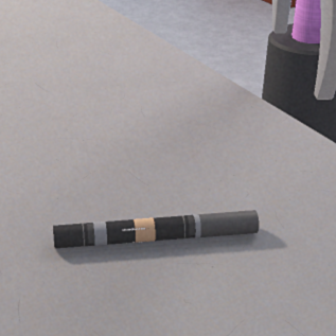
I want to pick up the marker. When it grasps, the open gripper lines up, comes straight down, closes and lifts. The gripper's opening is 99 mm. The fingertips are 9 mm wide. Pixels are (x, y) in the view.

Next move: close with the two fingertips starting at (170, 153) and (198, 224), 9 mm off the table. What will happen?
A finger hits the marker on the way in.
